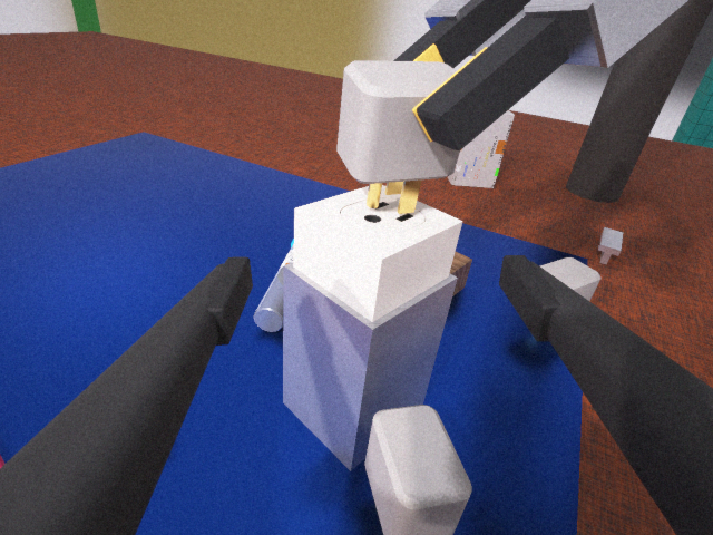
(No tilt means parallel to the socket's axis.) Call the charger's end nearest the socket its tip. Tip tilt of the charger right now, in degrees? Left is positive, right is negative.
+2°

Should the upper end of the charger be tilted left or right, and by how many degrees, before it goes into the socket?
Left, 2 degrees

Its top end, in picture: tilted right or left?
right

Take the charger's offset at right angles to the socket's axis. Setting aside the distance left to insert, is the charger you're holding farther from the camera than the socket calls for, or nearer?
Farther

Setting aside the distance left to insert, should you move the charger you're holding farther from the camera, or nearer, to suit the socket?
Nearer

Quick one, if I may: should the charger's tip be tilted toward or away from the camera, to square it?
Toward

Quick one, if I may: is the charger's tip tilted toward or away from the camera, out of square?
Away

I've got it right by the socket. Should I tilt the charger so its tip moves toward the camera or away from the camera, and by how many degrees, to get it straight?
Tip toward the camera, 9°

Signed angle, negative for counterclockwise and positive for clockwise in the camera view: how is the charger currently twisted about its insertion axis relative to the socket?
26°

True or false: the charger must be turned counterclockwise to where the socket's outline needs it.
True

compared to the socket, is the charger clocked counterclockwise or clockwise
clockwise
